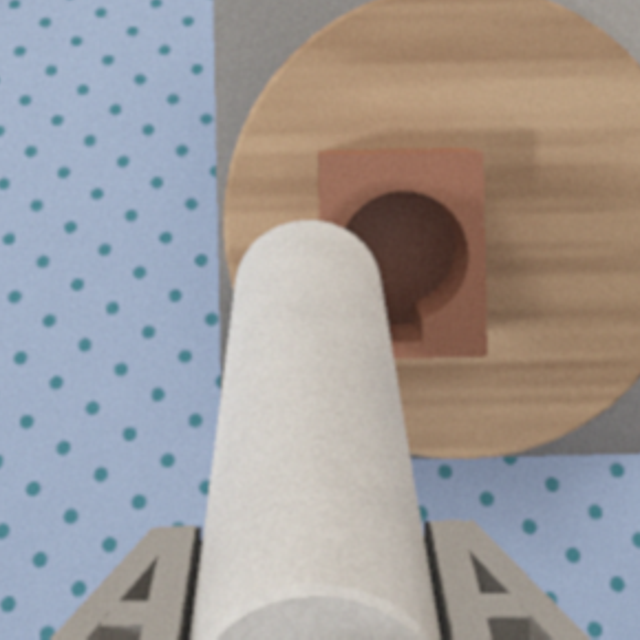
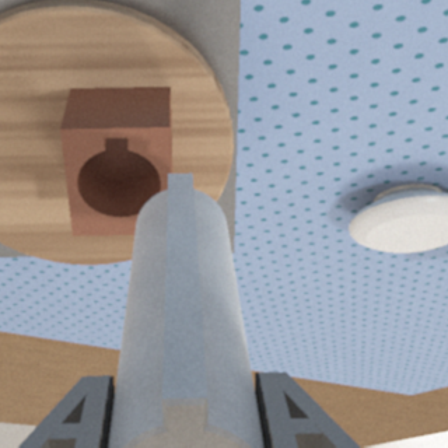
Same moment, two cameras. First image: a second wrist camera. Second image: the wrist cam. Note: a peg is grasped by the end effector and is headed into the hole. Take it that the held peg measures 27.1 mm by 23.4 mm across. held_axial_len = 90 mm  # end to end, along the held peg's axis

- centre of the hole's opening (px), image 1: [403, 256]
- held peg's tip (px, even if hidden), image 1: [308, 286]
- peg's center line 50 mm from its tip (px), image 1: [311, 455]
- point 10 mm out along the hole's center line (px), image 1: [408, 263]
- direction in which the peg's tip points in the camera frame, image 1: [-0.01, -0.26, 0.96]
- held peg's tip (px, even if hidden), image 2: [181, 229]
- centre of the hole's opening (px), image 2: [119, 184]
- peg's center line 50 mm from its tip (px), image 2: [183, 338]
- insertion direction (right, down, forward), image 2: [-0.01, -0.51, 0.86]
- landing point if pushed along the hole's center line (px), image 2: [180, 177]
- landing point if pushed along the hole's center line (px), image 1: [307, 268]
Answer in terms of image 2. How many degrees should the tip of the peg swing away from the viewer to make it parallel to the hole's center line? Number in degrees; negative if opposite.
-15.2
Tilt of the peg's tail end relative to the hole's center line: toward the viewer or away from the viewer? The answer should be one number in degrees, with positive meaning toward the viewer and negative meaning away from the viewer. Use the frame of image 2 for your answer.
15.2
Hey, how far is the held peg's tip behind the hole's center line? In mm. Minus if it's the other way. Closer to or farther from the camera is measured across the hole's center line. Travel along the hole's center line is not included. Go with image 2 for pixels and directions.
-3
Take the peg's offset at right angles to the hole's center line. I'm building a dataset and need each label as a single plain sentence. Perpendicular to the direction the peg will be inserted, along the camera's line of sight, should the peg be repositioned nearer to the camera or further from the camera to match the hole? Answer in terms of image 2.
It should be repositioned further from the camera.
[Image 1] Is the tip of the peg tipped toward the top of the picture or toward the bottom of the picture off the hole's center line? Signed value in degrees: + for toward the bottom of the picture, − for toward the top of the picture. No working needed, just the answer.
-15.3
